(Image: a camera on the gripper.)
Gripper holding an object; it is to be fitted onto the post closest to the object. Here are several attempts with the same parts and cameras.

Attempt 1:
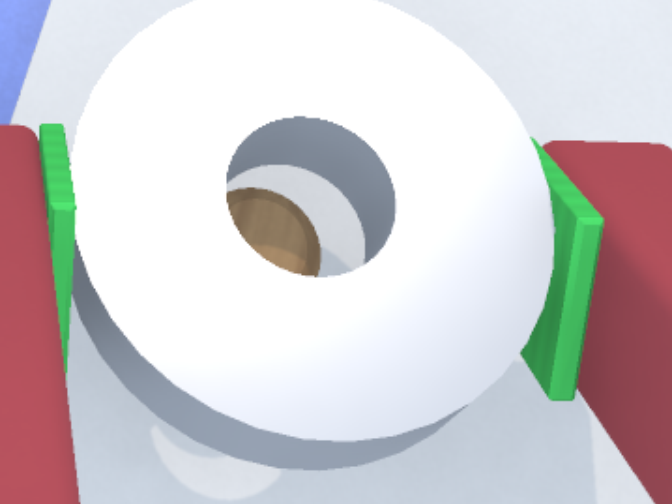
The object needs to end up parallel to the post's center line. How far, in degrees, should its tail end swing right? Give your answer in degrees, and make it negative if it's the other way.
1

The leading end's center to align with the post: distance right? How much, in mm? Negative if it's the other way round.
-2

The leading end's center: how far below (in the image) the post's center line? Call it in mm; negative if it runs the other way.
0
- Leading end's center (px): (285, 238)
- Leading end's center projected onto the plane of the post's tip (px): (280, 244)

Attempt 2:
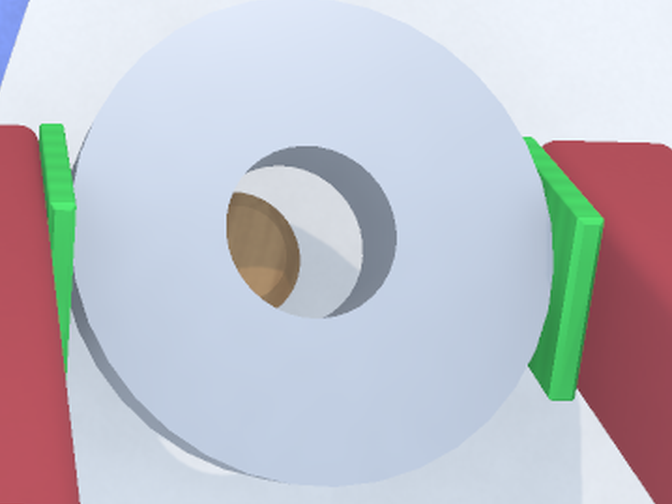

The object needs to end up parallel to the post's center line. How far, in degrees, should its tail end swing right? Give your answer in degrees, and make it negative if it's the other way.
0

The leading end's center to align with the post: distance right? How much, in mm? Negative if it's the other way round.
-4

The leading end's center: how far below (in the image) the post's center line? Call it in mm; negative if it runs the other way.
0
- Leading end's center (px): (283, 244)
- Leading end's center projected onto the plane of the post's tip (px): (279, 248)

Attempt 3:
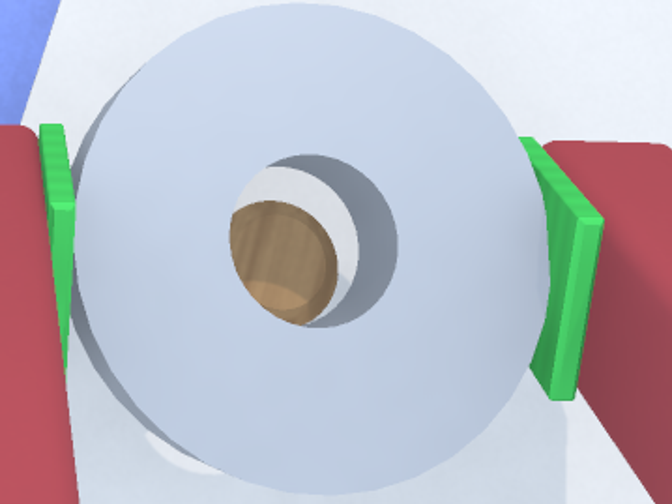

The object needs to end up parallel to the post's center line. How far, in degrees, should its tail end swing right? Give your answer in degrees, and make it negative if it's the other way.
0

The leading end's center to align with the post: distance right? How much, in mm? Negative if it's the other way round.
0

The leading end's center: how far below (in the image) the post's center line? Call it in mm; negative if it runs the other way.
-1
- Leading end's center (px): (280, 246)
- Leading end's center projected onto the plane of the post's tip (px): (274, 250)
